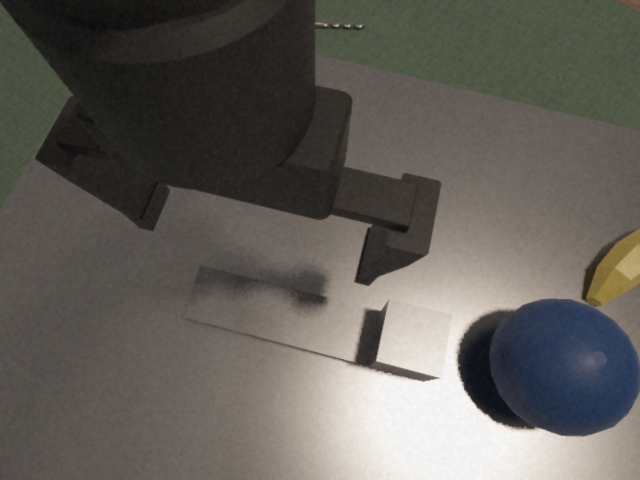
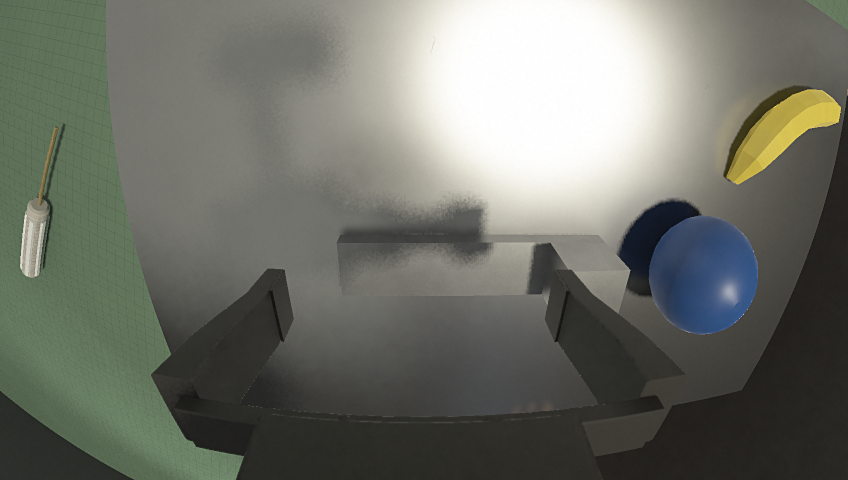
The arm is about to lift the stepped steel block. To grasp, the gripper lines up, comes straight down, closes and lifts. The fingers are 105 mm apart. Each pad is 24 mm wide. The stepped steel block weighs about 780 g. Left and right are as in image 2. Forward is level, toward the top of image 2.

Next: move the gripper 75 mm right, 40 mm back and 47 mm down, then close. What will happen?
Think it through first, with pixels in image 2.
Open fingertips: (461, 310) and (631, 304)
Their height above the table: 29 mm
Way in: clear.
The fingers overlap it by 15 mm from their tips.
Width at the pads: 35 mm
Once gripped, the pads press on it head-on.
Weight: about 780 g
Center of mass: (519, 273), 37 mm horizontally from the middle of where it's gripped
The pads can hold that.
Answer: It's held firmly, and lifts cleanly.

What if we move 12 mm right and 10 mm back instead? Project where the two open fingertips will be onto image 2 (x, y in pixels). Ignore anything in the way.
(321, 315) and (572, 313)

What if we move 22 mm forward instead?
(280, 245) and (557, 246)

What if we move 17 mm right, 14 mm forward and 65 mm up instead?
(272, 388) and (672, 374)

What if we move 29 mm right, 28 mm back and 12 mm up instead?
(361, 368) and (606, 360)
